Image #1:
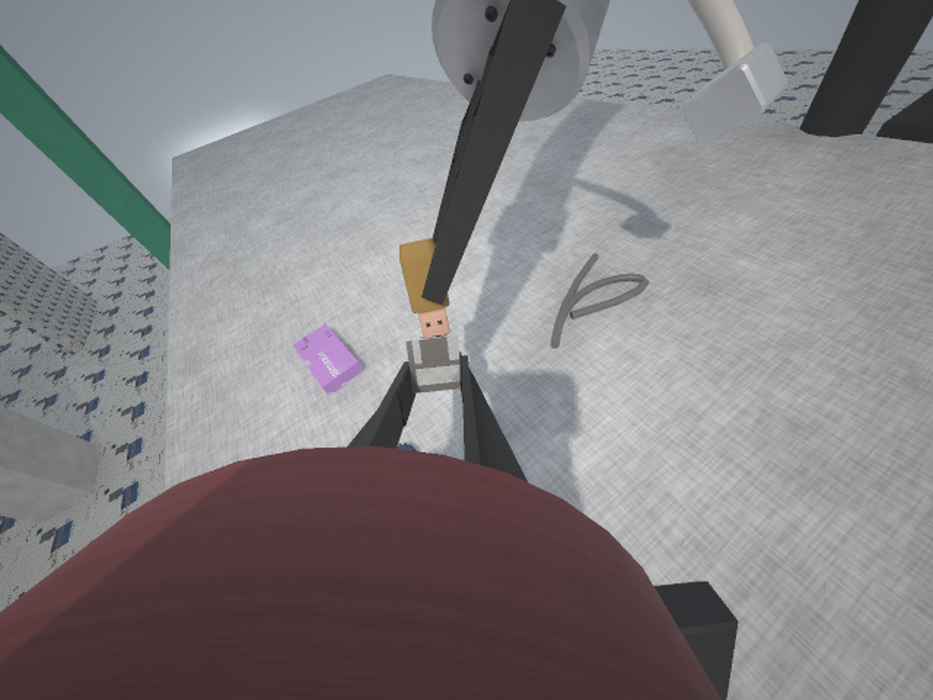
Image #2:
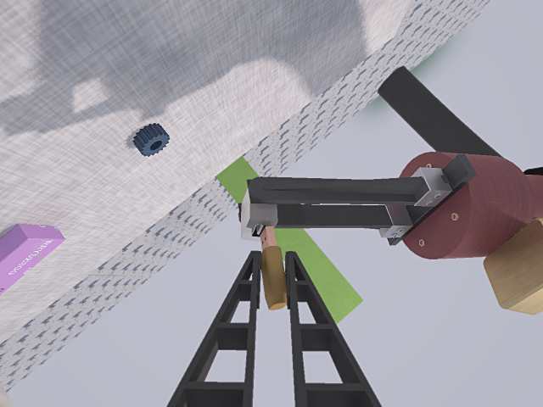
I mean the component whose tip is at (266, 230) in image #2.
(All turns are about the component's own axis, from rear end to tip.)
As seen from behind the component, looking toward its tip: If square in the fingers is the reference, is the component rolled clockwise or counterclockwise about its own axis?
Clockwise
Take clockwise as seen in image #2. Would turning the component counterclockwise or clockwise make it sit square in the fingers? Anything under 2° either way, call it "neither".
Counterclockwise
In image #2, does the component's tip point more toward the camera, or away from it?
Away
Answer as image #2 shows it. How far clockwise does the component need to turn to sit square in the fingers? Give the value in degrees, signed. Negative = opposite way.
-15
